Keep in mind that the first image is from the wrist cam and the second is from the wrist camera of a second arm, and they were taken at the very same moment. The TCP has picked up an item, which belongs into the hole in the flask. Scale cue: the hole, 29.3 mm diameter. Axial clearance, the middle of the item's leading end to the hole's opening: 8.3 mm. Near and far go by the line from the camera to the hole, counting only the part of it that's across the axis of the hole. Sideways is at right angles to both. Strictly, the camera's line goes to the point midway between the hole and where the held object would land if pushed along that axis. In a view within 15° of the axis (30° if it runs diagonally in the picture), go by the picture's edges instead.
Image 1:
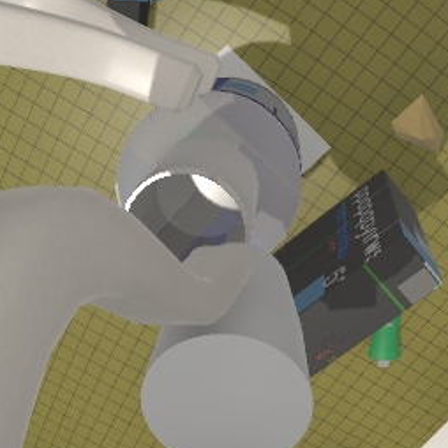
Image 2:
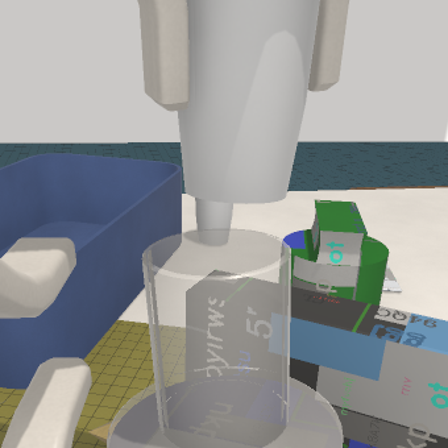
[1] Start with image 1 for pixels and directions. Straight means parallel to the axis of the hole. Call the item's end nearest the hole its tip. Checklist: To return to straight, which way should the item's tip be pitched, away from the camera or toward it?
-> The tip should be pitched 5° away from the camera.
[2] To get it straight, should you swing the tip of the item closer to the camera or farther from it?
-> farther
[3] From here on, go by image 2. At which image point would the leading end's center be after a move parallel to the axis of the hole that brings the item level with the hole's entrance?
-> [236, 227]
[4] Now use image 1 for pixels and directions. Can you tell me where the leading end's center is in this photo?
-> [237, 289]
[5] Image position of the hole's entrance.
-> [183, 235]
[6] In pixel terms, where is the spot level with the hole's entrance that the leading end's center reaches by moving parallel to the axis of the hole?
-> [239, 275]
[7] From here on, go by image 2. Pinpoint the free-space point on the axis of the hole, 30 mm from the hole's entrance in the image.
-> [209, 101]
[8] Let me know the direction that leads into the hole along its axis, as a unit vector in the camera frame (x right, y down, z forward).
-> [0.04, 0.90, 0.44]
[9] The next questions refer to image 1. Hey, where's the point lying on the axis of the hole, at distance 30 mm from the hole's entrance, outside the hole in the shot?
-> [160, 285]
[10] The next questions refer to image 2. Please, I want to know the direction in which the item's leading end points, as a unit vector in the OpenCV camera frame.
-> [-0.05, 0.92, 0.39]
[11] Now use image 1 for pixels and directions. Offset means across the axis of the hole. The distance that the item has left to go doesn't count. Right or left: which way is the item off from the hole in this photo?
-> It's off to the right.
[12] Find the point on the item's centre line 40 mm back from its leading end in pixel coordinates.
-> [226, 402]
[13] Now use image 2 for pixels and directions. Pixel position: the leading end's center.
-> [235, 192]
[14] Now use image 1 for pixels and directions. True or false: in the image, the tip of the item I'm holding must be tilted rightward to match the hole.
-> True
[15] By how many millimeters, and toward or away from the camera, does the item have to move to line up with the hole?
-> 6 mm toward the camera.
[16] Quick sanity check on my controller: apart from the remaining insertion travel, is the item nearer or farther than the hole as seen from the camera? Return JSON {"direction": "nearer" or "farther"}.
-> {"direction": "farther"}
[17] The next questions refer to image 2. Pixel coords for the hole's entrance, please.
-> [216, 250]
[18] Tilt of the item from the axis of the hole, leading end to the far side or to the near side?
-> Near side
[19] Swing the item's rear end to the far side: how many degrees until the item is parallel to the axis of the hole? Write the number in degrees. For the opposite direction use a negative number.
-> -3
